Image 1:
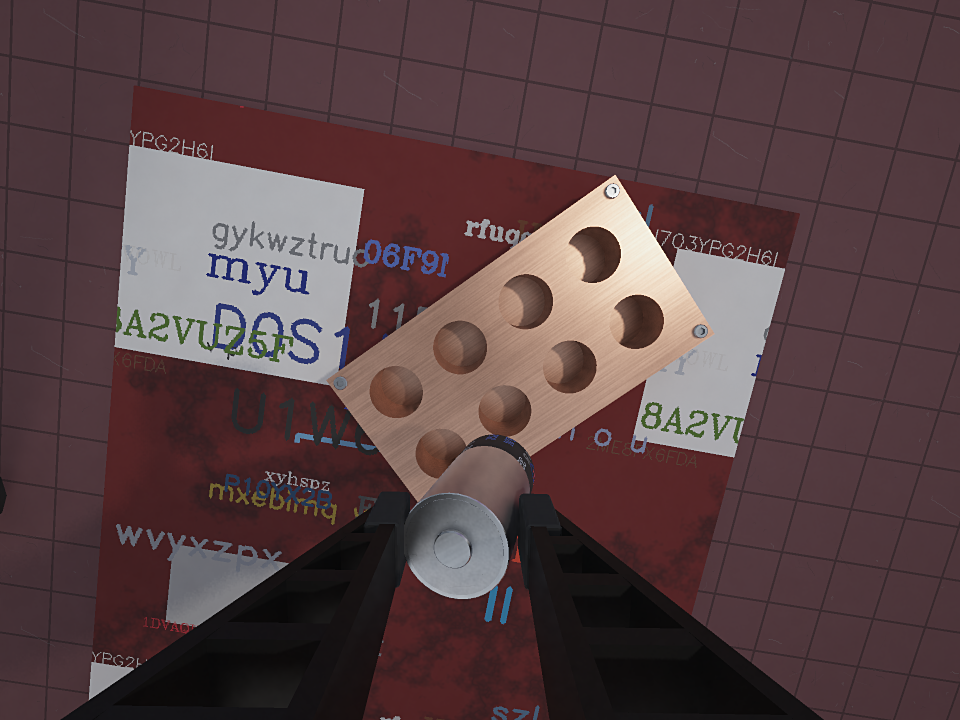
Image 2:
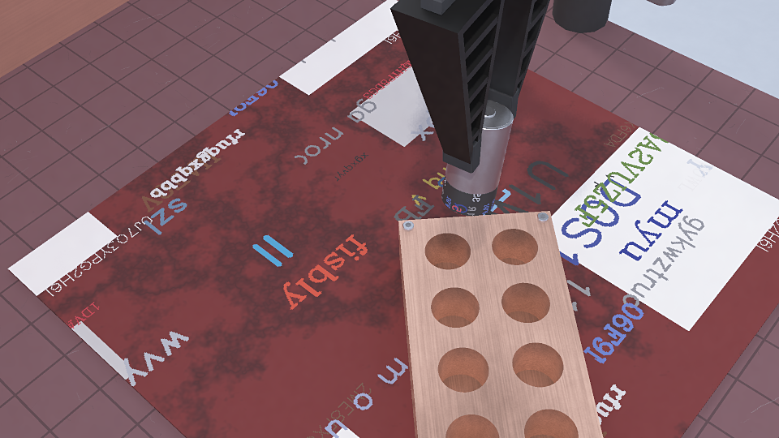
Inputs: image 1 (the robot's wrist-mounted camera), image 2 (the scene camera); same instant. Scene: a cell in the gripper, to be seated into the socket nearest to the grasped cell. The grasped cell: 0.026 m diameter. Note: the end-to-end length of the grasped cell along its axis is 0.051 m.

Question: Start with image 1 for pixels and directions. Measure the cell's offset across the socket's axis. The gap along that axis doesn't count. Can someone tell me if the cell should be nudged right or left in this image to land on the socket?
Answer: It should be nudged right.
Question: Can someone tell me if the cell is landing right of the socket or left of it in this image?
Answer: It's landing left of it.
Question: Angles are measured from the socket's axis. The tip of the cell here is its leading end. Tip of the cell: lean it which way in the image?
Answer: Left
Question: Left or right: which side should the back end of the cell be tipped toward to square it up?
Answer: Right
